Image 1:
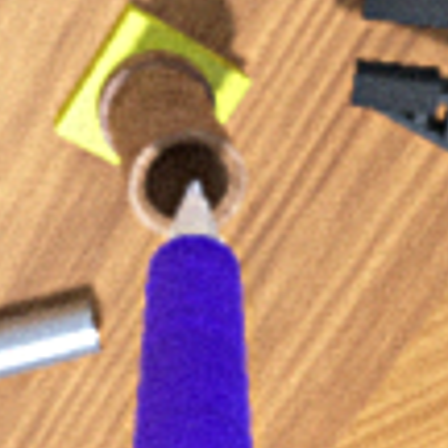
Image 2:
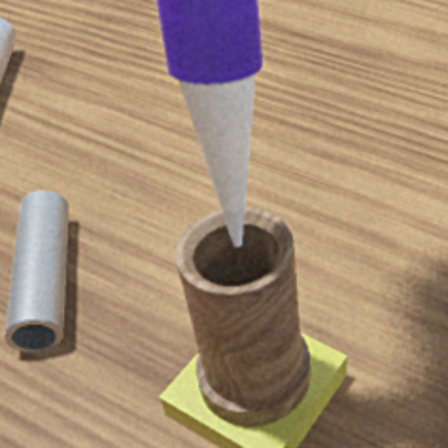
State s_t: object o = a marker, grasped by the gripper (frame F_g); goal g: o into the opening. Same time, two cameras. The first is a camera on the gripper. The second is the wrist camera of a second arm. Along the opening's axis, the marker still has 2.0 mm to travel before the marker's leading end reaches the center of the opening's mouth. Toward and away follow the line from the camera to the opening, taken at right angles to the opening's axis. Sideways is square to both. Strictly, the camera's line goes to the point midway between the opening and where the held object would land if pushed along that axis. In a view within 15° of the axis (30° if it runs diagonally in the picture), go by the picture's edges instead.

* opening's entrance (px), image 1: x=188, y=185
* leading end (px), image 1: x=194, y=185
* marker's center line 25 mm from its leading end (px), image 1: x=194, y=240
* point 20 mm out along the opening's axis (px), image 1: x=206, y=226
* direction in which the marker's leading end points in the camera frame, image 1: [0.00, -0.44, 0.90]
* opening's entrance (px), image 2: x=235, y=247
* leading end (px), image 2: x=237, y=244
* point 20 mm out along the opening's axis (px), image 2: x=223, y=174
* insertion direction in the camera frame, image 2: [-0.02, 0.71, 0.70]
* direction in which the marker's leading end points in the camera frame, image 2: [0.00, 0.83, 0.56]
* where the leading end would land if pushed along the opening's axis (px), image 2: x=238, y=250
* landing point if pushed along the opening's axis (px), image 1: x=193, y=181
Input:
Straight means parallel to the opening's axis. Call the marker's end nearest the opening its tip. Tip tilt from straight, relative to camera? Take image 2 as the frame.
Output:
10° toward the camera.
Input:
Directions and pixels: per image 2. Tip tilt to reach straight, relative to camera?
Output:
10° away from the camera.
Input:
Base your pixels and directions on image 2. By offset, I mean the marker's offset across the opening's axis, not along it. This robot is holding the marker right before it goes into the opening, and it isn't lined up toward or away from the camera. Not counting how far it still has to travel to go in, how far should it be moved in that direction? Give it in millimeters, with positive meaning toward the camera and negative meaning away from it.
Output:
-1.0 mm
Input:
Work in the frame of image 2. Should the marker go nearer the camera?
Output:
No
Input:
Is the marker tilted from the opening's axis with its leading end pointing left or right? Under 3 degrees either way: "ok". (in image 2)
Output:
ok
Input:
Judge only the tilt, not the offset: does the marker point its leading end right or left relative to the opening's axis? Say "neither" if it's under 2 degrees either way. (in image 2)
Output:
neither
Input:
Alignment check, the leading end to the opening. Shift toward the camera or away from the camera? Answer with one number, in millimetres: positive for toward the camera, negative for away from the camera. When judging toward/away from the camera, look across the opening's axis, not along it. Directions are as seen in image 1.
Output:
-0.3
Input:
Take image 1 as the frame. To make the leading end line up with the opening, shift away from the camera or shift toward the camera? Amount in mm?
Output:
0.3 mm away
